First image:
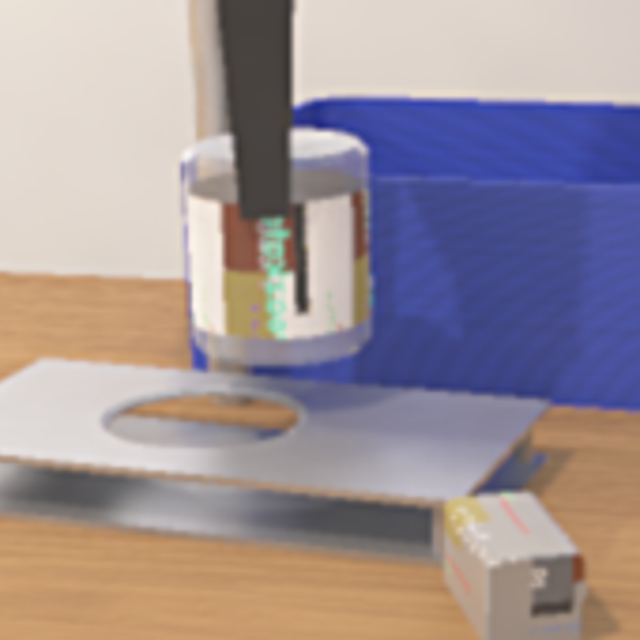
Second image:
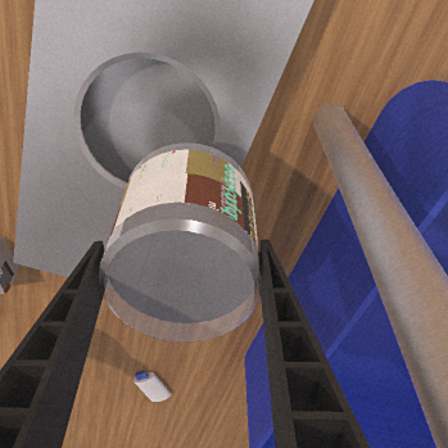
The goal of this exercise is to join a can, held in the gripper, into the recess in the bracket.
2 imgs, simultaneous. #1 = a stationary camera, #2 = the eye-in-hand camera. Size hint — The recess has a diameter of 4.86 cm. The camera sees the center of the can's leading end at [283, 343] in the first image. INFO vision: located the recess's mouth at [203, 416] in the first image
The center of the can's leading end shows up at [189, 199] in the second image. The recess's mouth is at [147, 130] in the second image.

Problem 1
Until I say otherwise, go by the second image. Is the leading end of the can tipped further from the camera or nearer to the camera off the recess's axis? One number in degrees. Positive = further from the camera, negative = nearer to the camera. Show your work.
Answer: Leading end at [189, 199]
30 mm back along its center line: [183, 249]
If it were straight, that would be at [183, 250]
The difference has a component of 0.7 px nearer to the camera
At about 2.57 px/mm, that's 0.7 / 2.57 = 0.3 mm
Its back end leans asin(0.3 / 30) = 1° that way, so its leading end points further from the camera
Answer: 1
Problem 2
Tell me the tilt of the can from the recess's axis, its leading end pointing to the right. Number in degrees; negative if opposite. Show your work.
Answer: Leading end at [189, 199]
30 mm back along its center line: [183, 249]
If it were straight, that would be at [183, 250]
The difference has a component of 0.2 px to the left
At about 3.24 px/mm, that's 0.2 / 3.24 = 0.1 mm
Its back end leans asin(0.1 / 30) = 0° that way
Answer: 0
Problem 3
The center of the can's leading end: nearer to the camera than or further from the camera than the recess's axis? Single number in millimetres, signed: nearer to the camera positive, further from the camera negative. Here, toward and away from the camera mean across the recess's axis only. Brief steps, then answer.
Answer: The second image: leading end at [189, 199], recess at [147, 130]
The first image: leading end at [283, 343], recess at [203, 416]
Let g be the gap along the axis, d the offset away from the second image's camera, and s the offset to the right in the second image
s ≈ 19.5 mm
In the second image it looks 17.6 mm out along the axis: 0.41 g + 0.9 d - 0.13 s = 17.6
In the first image it looks 17.4 mm out along the axis: 0.96 g - 0.09 d + 0.28 s = 17.4
Solving: g = 13.9 mm, d = 16.0 mm
Answer: -16.0
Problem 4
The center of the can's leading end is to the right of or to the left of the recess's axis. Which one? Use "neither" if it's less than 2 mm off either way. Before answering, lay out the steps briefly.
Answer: Leading end at [189, 199], recess at [147, 130]
Gap along the axis ≈ 14.1 mm
Pushed straight in, it lands at [191, 180]
Its miss has a component of 52.7 px to the right
Scale that way ≈ 2.7 px/mm
Offset = 52.7 / 2.7 = 19.5 mm
Answer: right
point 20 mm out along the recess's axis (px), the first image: [199, 337]
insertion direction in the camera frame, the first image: [0.02, 0.88, 0.47]
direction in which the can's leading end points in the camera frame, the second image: [0.04, -0.62, 0.78]
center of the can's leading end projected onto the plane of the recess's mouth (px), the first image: [285, 397]
